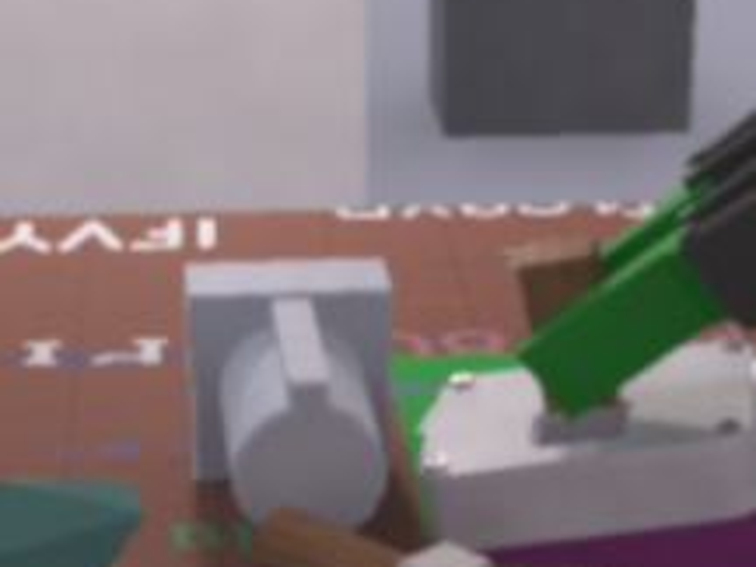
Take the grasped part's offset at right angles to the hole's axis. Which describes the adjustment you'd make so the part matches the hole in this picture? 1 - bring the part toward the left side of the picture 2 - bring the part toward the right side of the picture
1

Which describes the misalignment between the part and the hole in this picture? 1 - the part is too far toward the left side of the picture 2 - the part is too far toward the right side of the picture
2
